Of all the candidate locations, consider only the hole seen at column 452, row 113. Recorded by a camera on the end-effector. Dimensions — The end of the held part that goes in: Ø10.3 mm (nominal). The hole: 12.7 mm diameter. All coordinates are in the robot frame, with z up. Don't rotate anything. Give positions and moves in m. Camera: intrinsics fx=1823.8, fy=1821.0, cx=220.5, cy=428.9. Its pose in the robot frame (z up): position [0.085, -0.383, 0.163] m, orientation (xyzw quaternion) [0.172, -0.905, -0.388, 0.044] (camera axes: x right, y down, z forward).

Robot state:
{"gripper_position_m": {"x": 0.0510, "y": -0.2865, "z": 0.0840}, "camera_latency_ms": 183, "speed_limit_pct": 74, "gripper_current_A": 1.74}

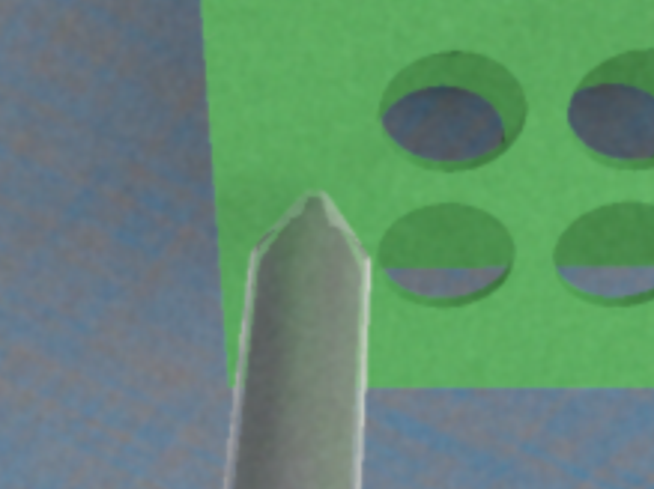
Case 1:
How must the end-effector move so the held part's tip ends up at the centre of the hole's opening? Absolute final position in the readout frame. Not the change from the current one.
{"x": 0.0430, "y": -0.2979, "z": 0.0815}

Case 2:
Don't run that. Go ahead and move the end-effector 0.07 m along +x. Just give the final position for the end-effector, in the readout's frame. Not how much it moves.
{"x": 0.1210, "y": -0.2865, "z": 0.0840}
